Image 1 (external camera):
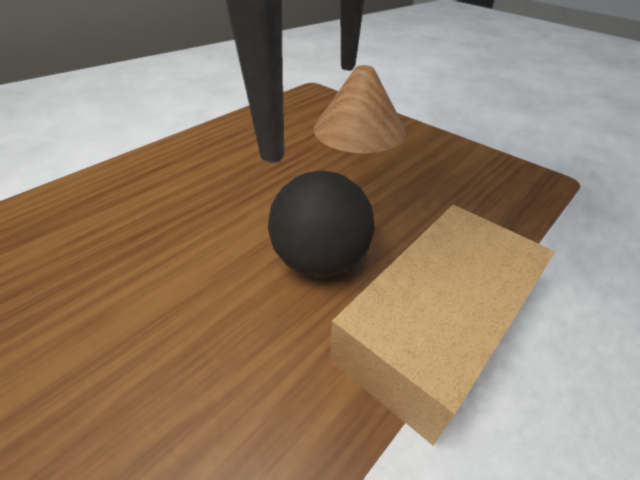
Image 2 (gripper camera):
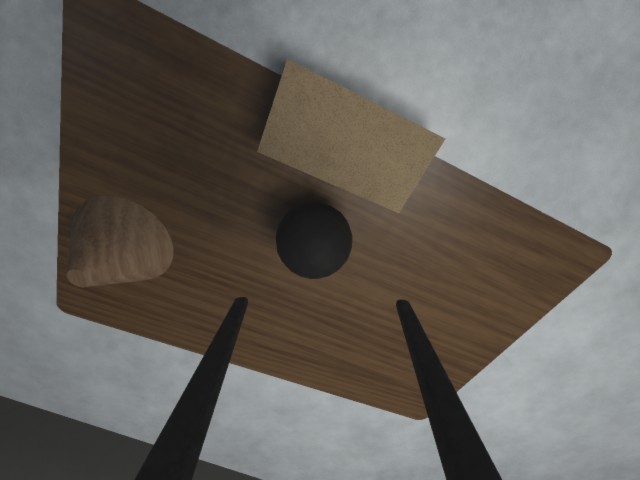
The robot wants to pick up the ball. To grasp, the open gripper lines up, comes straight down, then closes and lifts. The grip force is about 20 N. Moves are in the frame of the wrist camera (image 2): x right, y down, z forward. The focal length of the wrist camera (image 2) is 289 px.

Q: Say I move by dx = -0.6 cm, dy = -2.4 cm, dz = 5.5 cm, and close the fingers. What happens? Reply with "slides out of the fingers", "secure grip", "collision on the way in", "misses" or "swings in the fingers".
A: secure grip

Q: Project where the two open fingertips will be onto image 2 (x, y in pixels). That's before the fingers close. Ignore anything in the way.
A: (259, 251) and (367, 252)

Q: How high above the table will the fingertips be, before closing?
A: 3.5 cm

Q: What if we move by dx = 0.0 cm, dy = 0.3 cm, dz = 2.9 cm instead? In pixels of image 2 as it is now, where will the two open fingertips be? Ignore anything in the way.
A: (259, 296) and (384, 298)

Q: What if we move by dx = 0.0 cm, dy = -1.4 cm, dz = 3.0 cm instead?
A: (259, 269) and (383, 270)

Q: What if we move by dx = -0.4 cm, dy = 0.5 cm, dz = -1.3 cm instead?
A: (233, 316) and (395, 319)

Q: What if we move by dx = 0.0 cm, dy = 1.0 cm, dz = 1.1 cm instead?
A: (252, 313) and (391, 316)

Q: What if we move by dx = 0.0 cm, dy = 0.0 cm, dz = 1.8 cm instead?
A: (254, 294) and (387, 296)

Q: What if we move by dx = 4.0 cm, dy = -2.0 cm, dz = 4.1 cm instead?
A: (323, 258) and (440, 260)

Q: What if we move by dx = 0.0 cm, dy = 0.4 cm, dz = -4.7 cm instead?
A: (216, 338) and (430, 342)
